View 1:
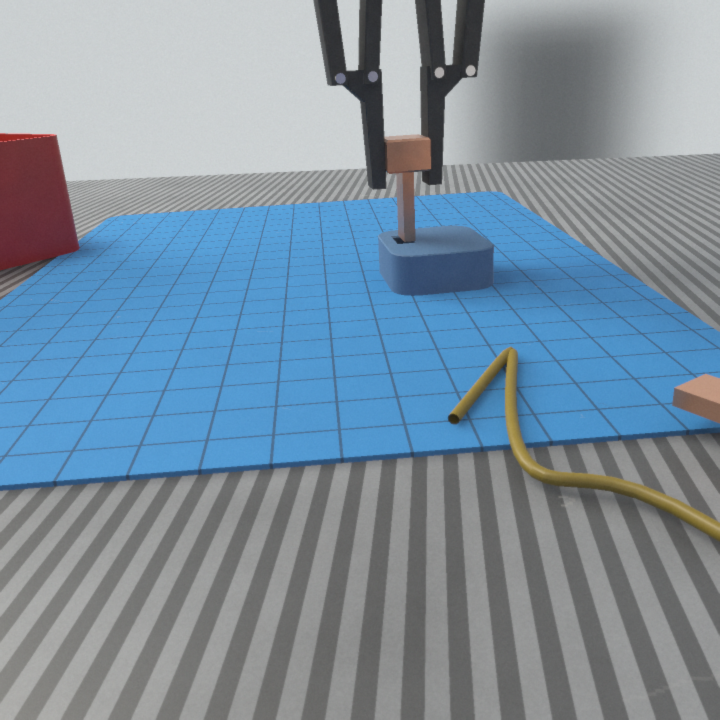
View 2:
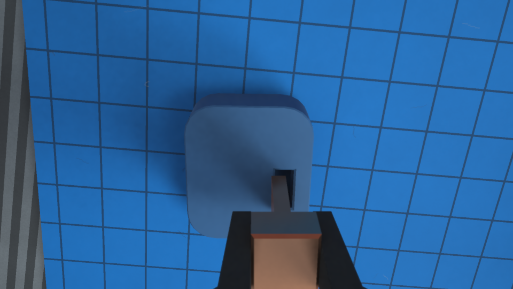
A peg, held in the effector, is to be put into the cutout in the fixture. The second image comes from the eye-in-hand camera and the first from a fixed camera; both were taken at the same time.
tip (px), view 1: (406, 238)
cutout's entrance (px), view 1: (403, 239)
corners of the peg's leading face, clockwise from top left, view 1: (398, 235), (408, 234), (415, 240), (404, 241)
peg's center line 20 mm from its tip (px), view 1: (405, 198)
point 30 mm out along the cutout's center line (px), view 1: (401, 179)
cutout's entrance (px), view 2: (283, 189)
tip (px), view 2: (278, 192)
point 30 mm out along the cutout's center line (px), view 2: (288, 228)
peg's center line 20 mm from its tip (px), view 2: (280, 217)
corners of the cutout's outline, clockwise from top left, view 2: (274, 170), (294, 170), (292, 208), (273, 208)
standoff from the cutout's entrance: 0.2 mm
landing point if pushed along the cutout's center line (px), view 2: (278, 192)
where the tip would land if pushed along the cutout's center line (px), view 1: (406, 238)

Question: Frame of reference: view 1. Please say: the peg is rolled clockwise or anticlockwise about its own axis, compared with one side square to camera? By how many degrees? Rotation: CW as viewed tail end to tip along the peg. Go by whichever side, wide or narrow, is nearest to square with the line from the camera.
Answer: anticlockwise, 12 deg

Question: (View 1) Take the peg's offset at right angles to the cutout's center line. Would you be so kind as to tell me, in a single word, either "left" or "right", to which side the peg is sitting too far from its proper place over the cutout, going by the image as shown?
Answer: right

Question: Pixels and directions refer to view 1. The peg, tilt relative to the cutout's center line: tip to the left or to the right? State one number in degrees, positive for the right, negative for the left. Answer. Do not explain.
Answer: 0

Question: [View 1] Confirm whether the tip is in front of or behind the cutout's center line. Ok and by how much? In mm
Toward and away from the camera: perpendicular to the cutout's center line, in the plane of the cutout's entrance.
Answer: behind, 1.7 mm

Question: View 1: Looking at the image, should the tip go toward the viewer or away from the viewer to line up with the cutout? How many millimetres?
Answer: toward, 1.7 mm
